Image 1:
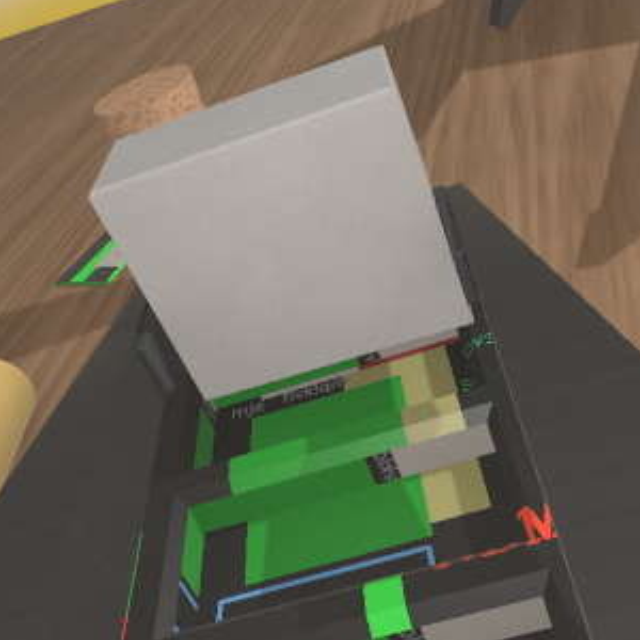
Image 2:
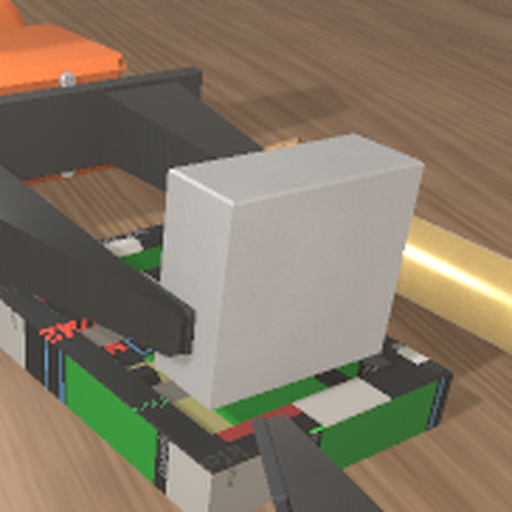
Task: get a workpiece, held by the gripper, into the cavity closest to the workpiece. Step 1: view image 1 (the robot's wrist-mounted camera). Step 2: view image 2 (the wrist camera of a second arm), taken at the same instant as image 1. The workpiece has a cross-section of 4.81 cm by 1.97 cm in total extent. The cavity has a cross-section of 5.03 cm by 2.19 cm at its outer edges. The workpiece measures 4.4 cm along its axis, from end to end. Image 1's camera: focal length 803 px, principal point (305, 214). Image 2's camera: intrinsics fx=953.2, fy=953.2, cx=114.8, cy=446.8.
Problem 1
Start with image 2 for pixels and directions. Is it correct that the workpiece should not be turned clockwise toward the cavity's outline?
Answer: Yes
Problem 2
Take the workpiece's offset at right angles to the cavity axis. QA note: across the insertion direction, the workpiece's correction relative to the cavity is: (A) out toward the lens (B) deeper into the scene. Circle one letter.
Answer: B
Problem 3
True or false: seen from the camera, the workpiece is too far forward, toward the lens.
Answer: True
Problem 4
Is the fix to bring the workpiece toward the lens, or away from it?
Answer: Away from the lens, 6.5 mm.
